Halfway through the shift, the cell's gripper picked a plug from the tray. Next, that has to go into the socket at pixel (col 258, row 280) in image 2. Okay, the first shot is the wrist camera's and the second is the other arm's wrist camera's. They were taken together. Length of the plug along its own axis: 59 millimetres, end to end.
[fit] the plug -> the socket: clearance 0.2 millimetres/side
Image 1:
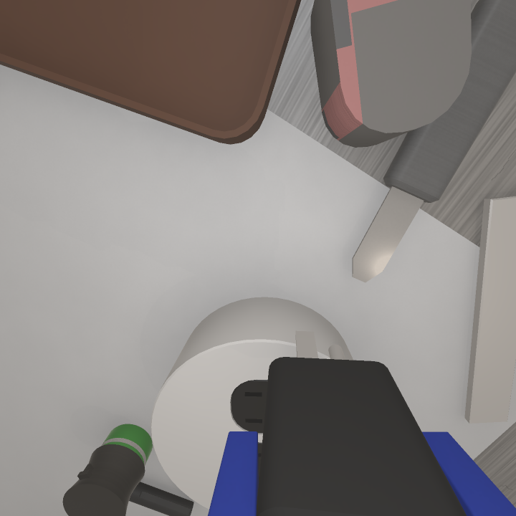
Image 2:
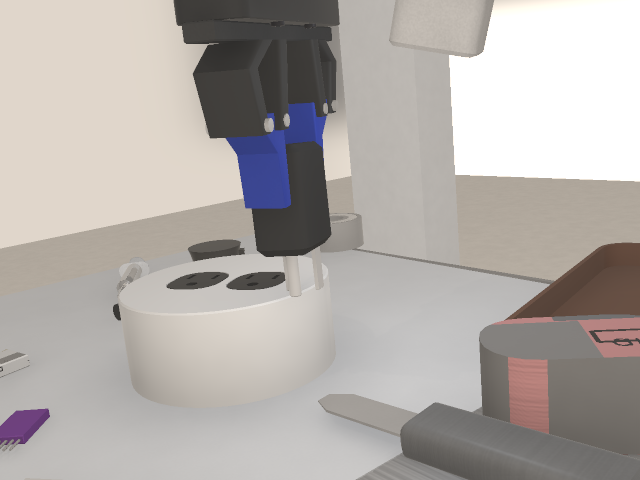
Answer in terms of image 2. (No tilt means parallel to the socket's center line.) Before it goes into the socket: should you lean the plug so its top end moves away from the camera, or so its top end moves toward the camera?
toward
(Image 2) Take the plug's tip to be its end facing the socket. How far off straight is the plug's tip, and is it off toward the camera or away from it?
3°, toward the camera
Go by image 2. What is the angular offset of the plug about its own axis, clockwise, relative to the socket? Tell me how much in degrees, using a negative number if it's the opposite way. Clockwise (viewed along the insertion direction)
0
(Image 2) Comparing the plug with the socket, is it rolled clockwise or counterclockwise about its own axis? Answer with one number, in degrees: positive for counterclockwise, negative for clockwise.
0
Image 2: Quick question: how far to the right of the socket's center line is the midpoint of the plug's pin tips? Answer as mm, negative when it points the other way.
17.5
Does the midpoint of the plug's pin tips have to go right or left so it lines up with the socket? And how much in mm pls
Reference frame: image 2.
17.5 mm left
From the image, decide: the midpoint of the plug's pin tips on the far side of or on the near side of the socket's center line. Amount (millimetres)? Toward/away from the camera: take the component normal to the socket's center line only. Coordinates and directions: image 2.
28.3 mm to the near side
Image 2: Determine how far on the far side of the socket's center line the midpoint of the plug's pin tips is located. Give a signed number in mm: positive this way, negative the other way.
-28.3
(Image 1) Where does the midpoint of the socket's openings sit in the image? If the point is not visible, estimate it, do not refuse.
(266, 408)
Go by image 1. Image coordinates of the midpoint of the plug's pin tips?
(318, 348)
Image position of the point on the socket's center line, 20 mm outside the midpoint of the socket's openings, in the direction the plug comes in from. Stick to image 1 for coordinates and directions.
(265, 457)
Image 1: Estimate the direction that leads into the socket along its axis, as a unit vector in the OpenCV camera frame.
[0.05, -0.26, 0.96]
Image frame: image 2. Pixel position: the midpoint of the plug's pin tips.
(301, 292)
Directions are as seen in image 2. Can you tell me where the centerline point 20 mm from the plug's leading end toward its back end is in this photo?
(295, 243)
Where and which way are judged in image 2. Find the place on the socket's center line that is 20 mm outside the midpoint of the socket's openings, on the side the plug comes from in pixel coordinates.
(252, 236)
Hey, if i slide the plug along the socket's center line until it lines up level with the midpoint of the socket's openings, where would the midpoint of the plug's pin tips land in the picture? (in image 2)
(301, 293)
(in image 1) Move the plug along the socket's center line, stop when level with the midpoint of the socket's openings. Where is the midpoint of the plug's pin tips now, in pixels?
(317, 347)
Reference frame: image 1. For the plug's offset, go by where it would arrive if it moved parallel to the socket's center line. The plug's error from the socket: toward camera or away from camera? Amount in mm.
Toward camera, 25.5 mm.
